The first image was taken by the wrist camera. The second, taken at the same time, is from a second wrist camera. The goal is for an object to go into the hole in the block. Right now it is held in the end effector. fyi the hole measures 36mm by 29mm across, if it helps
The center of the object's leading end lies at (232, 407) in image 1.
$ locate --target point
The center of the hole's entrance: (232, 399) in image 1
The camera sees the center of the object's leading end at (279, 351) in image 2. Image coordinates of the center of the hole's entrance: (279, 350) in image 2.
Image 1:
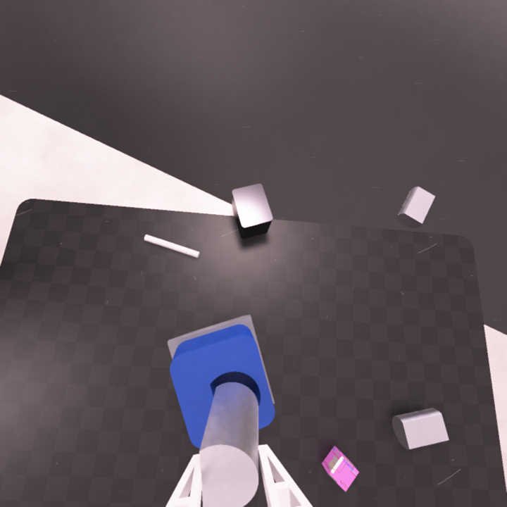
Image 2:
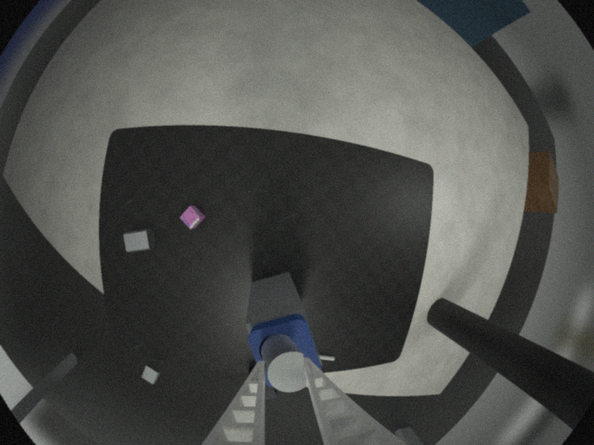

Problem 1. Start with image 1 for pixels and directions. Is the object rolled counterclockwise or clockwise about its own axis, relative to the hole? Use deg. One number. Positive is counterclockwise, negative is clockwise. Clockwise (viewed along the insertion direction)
-13
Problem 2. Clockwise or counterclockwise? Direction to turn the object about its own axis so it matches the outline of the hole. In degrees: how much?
Counterclockwise, 13 deg
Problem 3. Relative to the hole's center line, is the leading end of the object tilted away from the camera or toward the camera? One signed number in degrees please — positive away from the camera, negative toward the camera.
-2
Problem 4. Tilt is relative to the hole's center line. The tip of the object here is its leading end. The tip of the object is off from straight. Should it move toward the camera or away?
away
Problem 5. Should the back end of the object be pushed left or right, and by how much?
Right, 10°
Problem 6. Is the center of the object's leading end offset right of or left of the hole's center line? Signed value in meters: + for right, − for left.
-0.0009
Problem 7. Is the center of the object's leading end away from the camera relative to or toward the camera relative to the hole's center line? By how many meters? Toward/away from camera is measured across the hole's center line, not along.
Away, 0.0016 m
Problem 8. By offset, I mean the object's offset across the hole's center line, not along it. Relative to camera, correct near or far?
Near
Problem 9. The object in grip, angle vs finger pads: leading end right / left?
Right
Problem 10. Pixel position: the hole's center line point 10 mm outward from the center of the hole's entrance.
(234, 408)
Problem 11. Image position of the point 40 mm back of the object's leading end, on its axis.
(224, 463)
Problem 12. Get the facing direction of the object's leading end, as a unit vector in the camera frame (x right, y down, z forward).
[0.02, -0.09, 1.00]
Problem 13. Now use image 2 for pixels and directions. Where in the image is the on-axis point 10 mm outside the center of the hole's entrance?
(279, 355)
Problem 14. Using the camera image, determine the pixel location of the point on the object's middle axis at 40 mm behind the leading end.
(289, 368)
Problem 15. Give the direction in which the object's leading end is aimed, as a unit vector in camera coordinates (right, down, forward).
[-0.25, 0.25, 0.94]
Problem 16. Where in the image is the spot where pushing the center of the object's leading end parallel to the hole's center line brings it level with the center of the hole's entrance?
(279, 349)
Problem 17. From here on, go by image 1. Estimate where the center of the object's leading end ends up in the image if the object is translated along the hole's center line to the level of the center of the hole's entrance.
(231, 402)
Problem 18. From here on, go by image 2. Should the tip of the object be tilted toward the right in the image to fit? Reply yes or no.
yes
